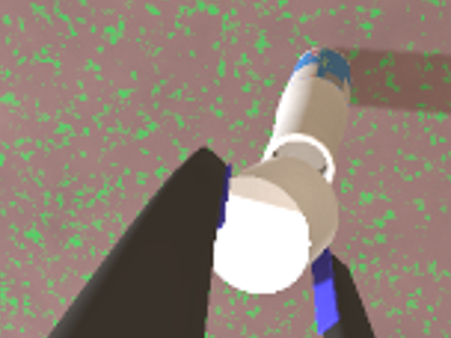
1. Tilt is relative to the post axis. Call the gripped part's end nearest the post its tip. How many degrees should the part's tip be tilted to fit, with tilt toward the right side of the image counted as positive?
-17°
